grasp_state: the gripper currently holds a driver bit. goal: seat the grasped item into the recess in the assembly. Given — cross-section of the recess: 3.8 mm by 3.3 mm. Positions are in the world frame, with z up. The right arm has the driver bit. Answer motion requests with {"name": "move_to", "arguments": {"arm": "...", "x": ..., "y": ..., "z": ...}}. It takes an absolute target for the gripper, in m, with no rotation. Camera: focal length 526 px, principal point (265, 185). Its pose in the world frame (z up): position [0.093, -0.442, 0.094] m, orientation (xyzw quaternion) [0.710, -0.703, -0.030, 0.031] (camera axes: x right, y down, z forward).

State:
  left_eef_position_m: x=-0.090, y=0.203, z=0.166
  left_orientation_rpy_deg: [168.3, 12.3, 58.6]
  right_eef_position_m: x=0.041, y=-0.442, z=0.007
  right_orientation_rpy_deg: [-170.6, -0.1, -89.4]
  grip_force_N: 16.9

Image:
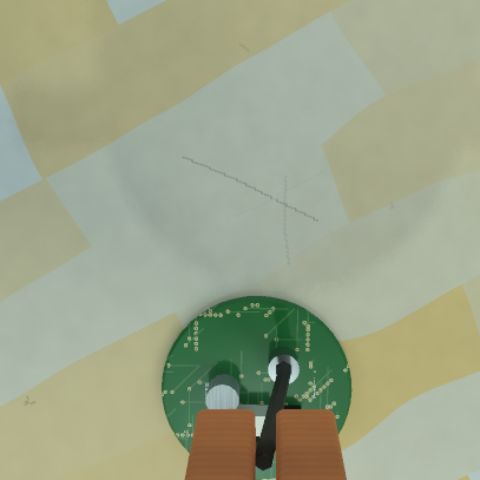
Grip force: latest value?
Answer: 16.9 N
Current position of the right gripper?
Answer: x=0.041, y=-0.442, z=0.007
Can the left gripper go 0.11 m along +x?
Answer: {"name": "move_to", "arguments": {"arm": "left", "x": 0.020, "y": 0.203, "z": 0.166}}
